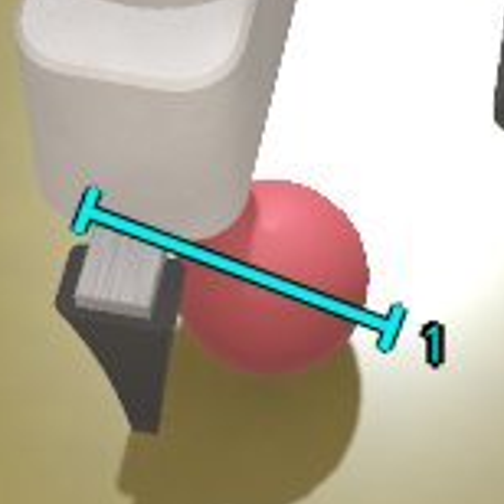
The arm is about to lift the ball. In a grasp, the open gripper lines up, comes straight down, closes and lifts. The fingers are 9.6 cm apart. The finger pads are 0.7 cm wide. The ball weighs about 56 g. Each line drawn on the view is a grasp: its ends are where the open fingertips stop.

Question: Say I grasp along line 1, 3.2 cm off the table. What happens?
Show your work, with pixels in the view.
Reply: Open fingertips: (86, 210) and (391, 328)
Way in: clear.
The fingers overlap it by 2.5 cm from their tips.
Width at the pads: 5.4 cm
Once gripped, the pads press on it about 10° from head-on.
Weight: about 56 g
Center of mass: (271, 277), 0.4 cm horizontally from the middle of where it's gripped
The pads can hold that.
Answer: It's held firmly, and lifts cleanly.
